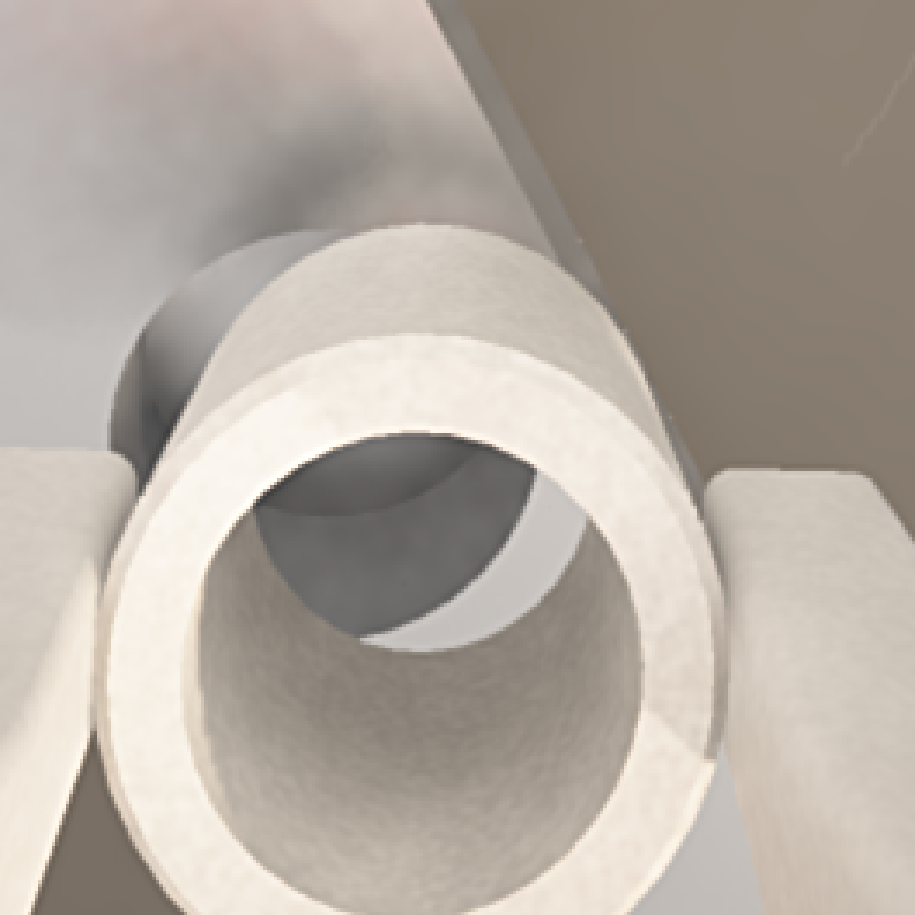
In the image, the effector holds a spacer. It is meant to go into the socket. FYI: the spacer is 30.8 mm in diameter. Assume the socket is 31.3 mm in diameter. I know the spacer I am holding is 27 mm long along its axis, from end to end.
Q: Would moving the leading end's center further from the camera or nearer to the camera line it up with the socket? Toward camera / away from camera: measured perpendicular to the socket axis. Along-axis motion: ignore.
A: Further

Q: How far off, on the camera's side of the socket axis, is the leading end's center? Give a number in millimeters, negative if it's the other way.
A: 5.3

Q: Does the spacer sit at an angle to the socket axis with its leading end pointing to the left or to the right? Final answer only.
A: Right

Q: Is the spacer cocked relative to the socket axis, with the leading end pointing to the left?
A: No

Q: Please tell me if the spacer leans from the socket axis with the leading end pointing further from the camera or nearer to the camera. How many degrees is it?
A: Further, 11 deg

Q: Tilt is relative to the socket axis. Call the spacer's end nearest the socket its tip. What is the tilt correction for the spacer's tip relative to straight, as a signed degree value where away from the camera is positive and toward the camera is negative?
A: -11°

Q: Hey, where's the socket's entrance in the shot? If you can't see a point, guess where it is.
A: (327, 438)

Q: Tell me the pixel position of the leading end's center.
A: (422, 469)

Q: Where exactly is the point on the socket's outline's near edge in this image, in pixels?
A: (332, 229)

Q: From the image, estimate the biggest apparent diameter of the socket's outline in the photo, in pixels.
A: 434 px

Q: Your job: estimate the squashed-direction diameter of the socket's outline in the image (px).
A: 408 px

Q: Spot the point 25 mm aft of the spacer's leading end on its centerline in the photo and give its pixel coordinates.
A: (414, 651)

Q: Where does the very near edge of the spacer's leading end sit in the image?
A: (430, 224)

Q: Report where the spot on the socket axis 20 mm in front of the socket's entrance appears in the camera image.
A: (312, 612)

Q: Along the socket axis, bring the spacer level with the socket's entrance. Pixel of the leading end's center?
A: (419, 368)

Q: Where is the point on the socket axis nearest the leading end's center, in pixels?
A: (318, 548)
